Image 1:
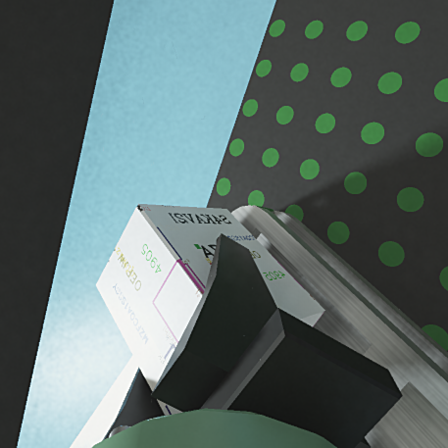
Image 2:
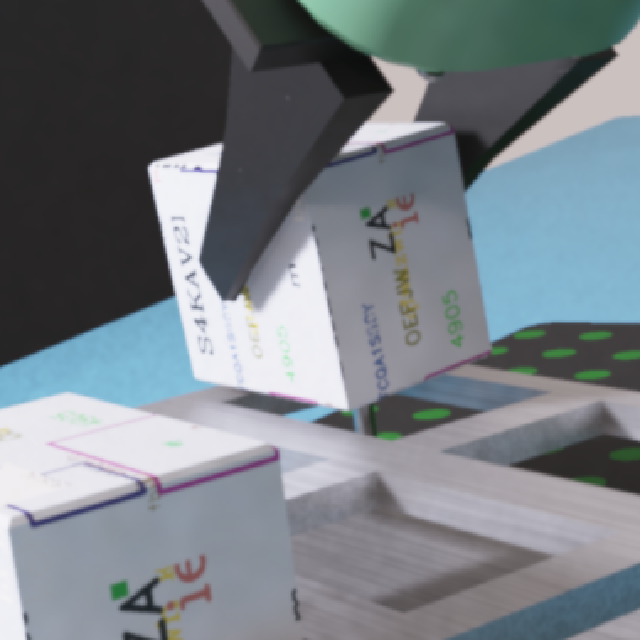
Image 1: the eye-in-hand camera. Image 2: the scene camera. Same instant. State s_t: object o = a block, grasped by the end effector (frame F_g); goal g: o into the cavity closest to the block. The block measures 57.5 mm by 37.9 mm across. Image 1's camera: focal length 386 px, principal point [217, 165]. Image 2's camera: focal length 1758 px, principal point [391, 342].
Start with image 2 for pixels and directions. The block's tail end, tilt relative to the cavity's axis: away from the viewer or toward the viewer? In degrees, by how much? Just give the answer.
Toward, 3 degrees
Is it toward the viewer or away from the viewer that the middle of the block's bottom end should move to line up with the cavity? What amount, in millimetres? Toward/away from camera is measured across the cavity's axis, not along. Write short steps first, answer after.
Image 2: leading end at [339, 369], cavity at [380, 397]
Image 1: leading end at [247, 289], cavity at [276, 317]
Let g be the gap along the axis, d the offset away from image 2's camera, and s the offset to the right in image 2
s ≈ -7.9 mm
In image 2 it looks 7.0 mm out along the axis: 0.97 g + 0.23 d = 7.0
In image 1 it looks -12.8 mm across the axis (down is positive): -1.0 d + 0.03 s = -12.8
Solving: g = 4.2 mm, d = 12.6 mm
=> Toward, 12.6 mm
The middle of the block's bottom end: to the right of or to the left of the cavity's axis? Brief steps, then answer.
Leading end at [339, 369], cavity at [380, 397]
Gap along the axis ≈ 4.3 mm
Pushed straight in, it lands at [342, 388]
Its miss has a component of 37.5 px to the left
Scale that way ≈ 4.74 px/mm
Offset = 37.5 / 4.74 = 7.9 mm
=> Left
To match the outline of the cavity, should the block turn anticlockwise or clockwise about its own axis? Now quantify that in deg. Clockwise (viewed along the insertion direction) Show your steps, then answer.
Across its leading end, its midline runs from [271, 395] to [404, 344]
Matched to the cavity, that would run from [271, 395] to [404, 344]
So it's rolled about 0°
=> 0 degrees
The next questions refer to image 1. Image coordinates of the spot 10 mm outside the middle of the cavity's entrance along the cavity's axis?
[263, 320]
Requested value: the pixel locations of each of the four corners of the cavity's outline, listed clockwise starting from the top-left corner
[255, 227], [372, 344], [301, 426], [205, 298]
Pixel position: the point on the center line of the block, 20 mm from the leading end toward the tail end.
[214, 295]
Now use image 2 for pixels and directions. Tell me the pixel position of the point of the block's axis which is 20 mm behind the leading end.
[322, 279]
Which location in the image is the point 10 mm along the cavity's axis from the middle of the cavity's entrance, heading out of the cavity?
[375, 350]
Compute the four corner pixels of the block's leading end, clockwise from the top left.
[201, 380], [331, 333], [487, 356], [349, 411]
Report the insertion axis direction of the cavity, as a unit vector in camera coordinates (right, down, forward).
[0.11, 0.97, 0.20]
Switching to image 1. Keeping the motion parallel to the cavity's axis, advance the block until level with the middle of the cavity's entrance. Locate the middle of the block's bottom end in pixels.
[253, 288]
